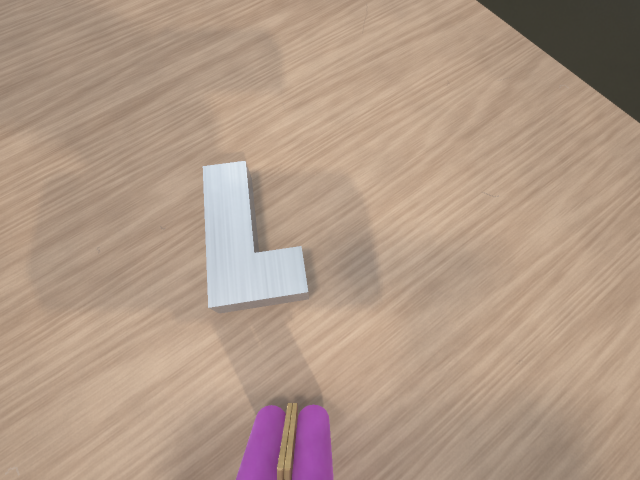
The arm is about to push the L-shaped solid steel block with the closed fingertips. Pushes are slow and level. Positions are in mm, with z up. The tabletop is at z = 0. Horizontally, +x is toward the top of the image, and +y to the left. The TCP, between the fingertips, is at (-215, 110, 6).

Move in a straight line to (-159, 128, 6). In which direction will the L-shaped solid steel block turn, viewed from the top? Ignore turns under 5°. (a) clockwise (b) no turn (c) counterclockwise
b
